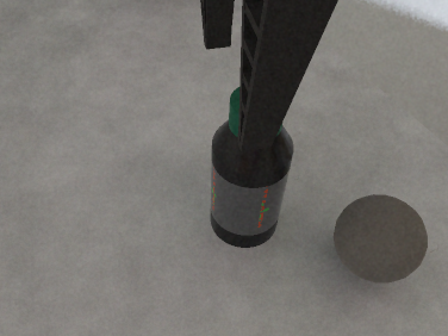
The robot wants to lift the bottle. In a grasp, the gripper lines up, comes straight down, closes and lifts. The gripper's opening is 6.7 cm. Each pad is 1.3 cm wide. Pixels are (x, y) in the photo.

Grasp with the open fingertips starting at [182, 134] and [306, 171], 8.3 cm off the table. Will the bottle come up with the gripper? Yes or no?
No
